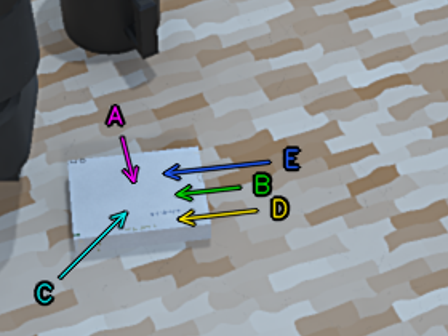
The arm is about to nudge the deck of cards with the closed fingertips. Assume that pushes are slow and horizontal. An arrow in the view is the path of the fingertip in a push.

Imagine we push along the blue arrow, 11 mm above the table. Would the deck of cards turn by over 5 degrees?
Yes
